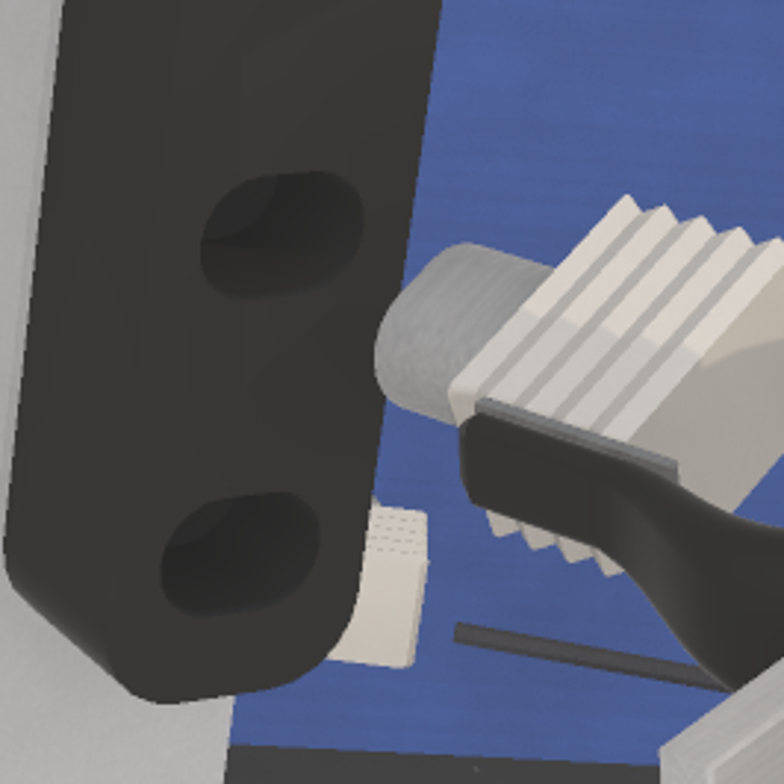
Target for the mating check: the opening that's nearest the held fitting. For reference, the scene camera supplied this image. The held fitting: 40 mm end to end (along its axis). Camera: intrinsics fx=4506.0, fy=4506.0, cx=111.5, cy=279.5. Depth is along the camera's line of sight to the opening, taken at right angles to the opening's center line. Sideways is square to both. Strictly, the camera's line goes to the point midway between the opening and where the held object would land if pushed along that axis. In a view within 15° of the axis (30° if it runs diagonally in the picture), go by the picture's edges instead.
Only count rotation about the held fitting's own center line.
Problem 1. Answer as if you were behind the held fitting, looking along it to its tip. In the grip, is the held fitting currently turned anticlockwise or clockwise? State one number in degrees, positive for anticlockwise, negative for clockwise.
+17.3

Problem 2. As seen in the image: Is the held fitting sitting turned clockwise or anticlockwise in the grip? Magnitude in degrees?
Anticlockwise, 17.3°

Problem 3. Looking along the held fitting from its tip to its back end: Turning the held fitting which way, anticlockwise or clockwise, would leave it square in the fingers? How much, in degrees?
Anticlockwise, 17.3°
